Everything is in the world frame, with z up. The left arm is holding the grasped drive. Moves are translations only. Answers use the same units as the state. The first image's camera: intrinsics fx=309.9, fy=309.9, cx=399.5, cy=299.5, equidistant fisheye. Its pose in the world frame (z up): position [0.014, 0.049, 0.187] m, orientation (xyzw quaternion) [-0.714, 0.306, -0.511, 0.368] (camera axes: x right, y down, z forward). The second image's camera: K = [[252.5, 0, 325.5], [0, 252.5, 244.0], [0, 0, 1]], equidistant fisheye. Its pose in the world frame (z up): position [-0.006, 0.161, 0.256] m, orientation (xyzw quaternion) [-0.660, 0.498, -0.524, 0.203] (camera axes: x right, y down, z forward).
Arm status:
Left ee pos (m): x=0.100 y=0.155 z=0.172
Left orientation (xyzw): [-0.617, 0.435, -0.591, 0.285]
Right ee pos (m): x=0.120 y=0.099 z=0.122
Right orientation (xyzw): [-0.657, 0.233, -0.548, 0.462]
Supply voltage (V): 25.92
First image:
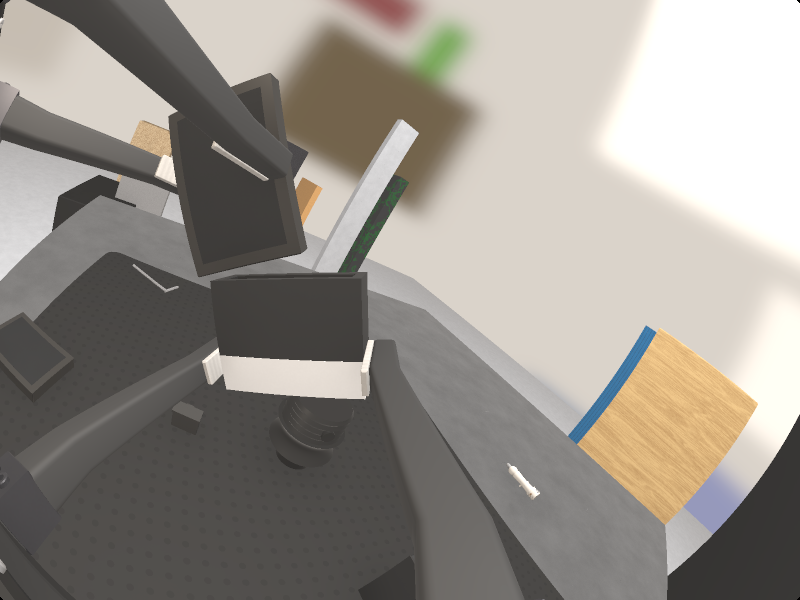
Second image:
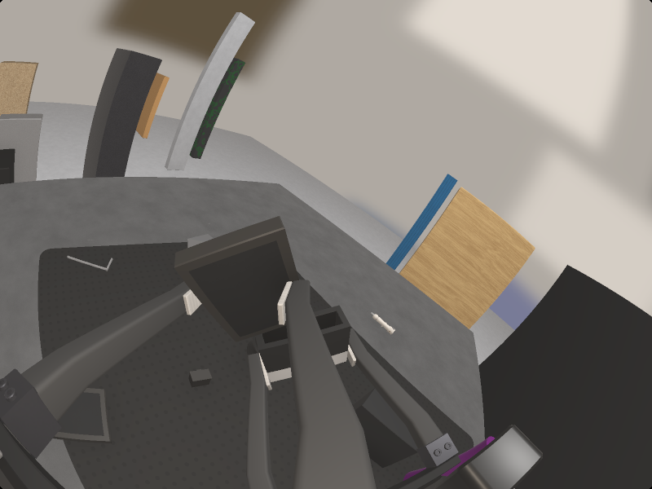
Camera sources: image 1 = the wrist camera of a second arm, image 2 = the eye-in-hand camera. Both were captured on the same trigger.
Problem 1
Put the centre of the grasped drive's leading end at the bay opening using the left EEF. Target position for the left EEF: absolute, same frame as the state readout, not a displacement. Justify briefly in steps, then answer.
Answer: Now at x=0.100 y=0.155 z=0.172
Move by x=0.002 y=-0.019 z=0.005
x: 0.100 + 0.002 = 0.102
y: 0.155 - 0.019 = 0.136
z: 0.172 + 0.005 = 0.177
Answer: x=0.102 y=0.136 z=0.177

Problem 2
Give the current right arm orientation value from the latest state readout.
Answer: [-0.657, 0.233, -0.548, 0.462]
